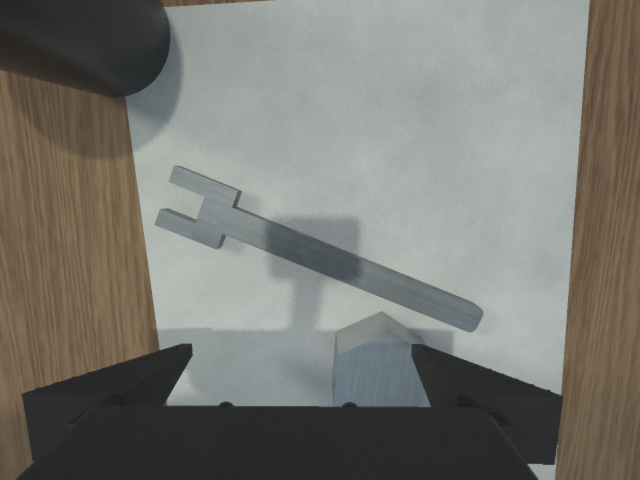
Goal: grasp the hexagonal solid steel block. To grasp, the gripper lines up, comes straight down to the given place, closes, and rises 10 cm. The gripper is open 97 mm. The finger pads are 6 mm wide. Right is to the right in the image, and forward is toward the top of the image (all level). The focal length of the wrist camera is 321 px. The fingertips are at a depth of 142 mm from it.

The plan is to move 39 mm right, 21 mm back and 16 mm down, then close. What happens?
It's held firmly, and lifts cleanly.

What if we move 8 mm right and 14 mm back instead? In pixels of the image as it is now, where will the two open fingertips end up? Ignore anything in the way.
[211, 379] and [427, 380]

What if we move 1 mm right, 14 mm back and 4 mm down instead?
[199, 374] and [409, 374]

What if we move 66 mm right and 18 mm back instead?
[341, 386] and [559, 387]

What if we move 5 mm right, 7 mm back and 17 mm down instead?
[217, 344] and [411, 345]

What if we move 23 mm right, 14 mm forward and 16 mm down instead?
[250, 305] and [450, 305]
